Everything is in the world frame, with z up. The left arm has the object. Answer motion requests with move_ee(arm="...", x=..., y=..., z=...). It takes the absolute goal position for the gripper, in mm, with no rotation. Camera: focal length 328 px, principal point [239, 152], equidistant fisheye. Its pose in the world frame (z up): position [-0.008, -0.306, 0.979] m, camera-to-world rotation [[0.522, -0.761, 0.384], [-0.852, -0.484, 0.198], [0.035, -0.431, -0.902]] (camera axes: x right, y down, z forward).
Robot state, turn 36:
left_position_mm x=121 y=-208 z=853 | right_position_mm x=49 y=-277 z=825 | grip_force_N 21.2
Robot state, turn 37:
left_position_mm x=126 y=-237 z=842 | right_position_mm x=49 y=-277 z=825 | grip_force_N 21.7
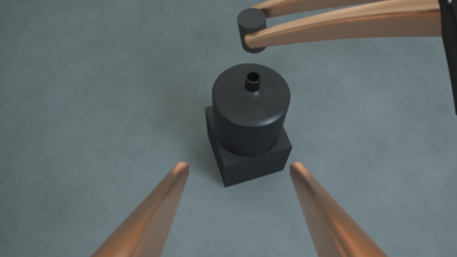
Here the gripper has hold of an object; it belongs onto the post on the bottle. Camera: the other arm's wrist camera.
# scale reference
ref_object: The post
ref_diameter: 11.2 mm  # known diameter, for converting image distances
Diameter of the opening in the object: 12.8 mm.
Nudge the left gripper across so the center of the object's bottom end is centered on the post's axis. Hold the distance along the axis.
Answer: move_ee(arm="left", x=124, y=-240, z=842)
